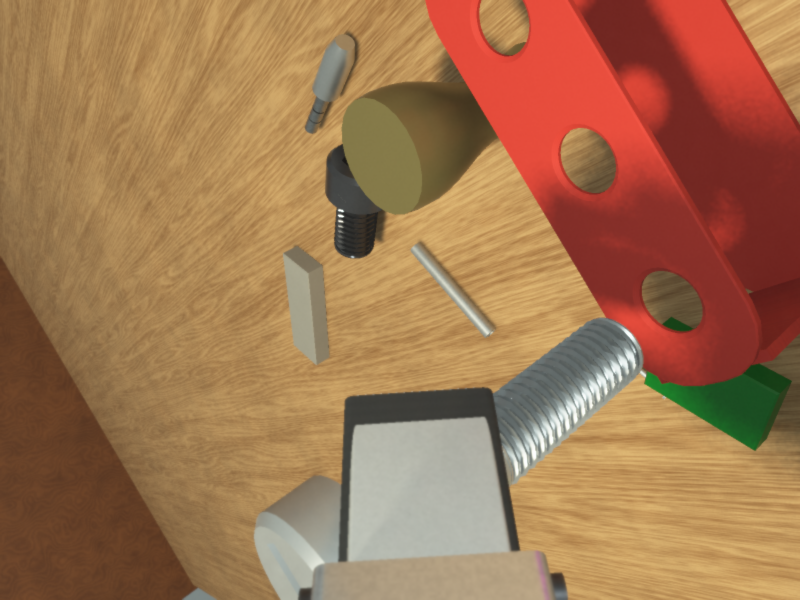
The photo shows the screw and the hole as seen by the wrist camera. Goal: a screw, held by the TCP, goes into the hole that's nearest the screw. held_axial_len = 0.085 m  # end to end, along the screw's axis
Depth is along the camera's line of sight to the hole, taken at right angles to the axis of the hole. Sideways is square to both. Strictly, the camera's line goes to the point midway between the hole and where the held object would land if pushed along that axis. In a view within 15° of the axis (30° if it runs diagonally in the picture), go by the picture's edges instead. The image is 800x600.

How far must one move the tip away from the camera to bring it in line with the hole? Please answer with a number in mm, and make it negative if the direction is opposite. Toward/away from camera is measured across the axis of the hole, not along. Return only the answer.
+6.1
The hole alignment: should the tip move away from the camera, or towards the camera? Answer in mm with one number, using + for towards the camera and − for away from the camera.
-6.1
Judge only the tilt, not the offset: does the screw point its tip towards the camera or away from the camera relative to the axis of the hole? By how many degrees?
2° away
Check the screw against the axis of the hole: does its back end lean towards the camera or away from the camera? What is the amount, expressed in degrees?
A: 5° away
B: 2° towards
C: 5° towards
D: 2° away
B
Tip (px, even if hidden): (613, 347)
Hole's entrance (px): (667, 304)
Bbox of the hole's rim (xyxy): [637, 272, 700, 335]
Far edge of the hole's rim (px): (648, 320)
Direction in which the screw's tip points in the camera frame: [0.73, -0.44, 0.53]
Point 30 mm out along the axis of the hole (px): (592, 364)
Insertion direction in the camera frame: [0.74, -0.45, 0.50]
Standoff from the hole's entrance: 27.6 mm
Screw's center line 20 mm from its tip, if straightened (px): (555, 394)
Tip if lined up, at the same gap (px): (599, 359)
